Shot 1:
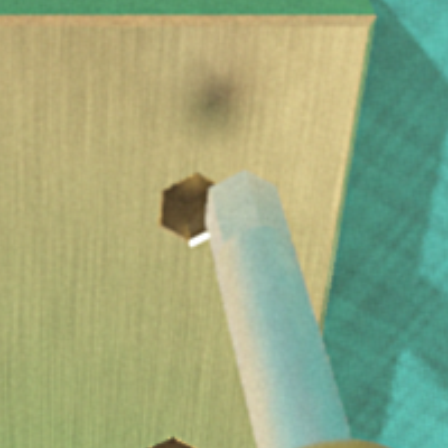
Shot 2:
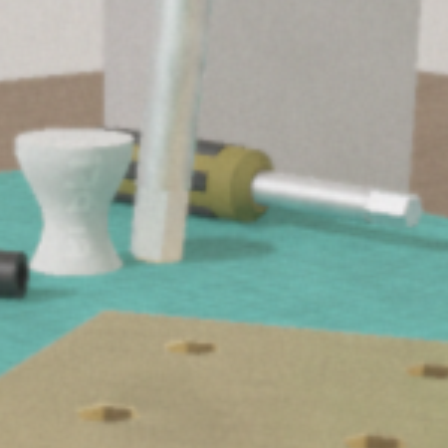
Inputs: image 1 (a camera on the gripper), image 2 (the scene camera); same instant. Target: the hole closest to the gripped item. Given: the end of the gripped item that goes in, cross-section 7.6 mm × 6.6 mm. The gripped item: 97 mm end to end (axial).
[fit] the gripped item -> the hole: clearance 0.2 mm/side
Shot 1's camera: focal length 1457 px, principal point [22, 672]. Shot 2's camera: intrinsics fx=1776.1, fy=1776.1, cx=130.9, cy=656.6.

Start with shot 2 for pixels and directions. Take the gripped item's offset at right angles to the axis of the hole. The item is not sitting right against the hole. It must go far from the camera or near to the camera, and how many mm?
Near to the camera, by 5 mm.
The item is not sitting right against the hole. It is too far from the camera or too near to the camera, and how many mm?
Too far from the camera, by 5 mm.
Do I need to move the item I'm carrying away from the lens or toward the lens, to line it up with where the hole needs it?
I need to move it toward the lens.
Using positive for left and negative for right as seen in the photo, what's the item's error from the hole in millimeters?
+6 mm
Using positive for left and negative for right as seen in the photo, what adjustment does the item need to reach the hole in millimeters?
-6 mm
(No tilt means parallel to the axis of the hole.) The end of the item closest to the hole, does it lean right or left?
It leans left.
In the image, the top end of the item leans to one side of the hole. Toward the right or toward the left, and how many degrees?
Toward the right, 6°
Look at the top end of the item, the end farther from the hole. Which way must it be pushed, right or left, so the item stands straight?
Left
